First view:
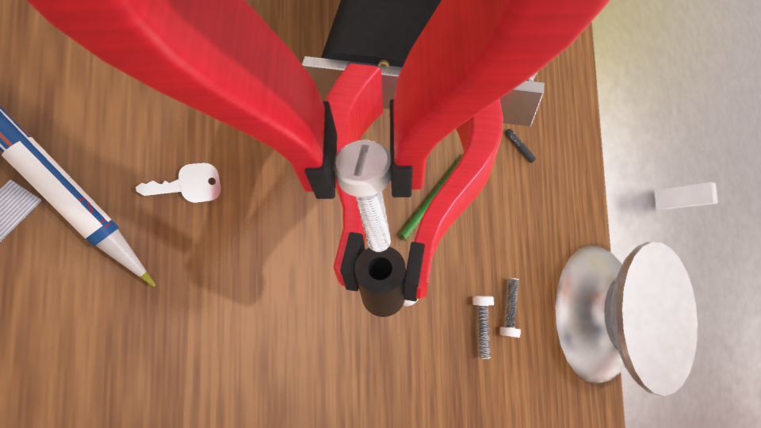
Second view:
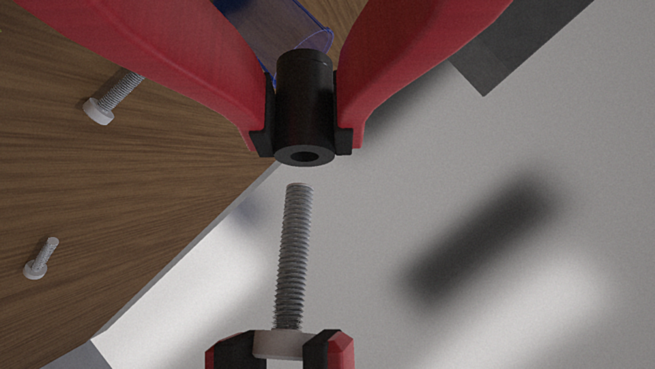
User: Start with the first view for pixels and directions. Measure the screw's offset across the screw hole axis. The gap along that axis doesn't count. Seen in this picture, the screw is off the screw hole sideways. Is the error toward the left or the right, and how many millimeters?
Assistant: Toward the right, 0.8 mm
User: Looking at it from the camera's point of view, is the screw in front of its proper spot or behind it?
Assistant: behind
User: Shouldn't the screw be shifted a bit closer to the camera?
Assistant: Yes
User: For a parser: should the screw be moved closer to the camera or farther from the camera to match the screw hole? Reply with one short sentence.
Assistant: It should be moved closer to the camera.
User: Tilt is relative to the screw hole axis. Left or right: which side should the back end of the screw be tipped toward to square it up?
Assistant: Right
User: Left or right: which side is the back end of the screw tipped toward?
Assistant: Left
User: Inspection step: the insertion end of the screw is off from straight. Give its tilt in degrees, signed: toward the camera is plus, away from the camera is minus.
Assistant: 6°
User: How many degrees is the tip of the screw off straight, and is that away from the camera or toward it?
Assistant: 6°, toward the camera
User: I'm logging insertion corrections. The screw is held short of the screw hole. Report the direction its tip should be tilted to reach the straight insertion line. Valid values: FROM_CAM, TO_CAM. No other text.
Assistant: FROM_CAM
